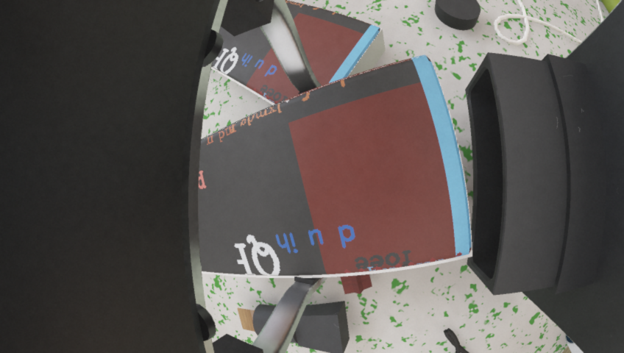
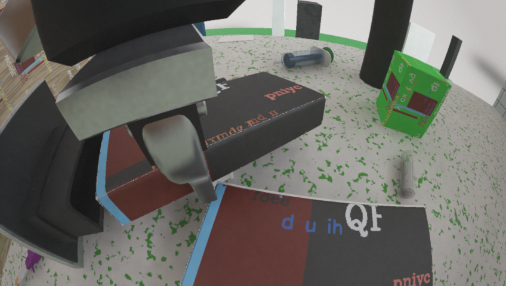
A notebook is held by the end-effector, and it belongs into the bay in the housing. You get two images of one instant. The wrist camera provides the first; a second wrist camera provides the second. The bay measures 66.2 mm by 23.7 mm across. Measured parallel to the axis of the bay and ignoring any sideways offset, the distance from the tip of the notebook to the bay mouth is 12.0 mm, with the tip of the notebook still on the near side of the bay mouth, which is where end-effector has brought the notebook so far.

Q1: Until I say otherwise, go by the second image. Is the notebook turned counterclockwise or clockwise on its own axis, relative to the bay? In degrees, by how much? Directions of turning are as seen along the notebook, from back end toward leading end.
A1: 9° clockwise

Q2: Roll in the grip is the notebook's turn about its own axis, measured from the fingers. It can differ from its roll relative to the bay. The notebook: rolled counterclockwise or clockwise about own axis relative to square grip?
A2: Clockwise

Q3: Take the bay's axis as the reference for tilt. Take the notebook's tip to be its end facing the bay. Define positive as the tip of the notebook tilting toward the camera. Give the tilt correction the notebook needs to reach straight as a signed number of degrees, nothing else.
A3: -12

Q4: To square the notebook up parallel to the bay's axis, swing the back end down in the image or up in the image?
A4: Down

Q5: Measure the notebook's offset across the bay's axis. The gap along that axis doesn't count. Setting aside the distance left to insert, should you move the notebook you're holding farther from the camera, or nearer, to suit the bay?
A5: Farther

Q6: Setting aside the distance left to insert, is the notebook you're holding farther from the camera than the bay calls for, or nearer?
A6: Nearer

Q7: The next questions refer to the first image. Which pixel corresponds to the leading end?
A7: (452, 154)

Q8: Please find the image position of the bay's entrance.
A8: (486, 172)

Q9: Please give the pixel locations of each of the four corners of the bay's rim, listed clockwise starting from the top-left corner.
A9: (486, 64), (491, 282), (469, 260), (467, 92)

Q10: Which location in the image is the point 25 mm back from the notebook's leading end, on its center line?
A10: (383, 170)

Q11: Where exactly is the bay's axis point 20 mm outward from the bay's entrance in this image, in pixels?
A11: (432, 172)

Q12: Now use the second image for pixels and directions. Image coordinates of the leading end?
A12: (109, 169)

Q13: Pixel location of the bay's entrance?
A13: (93, 164)

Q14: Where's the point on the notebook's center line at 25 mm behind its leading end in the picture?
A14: (146, 151)

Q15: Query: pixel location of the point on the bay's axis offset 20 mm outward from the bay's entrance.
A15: (119, 155)

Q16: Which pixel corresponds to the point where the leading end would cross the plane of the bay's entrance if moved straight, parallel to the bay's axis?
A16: (94, 175)

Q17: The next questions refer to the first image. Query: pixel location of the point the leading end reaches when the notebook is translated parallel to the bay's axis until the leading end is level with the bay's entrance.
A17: (483, 154)
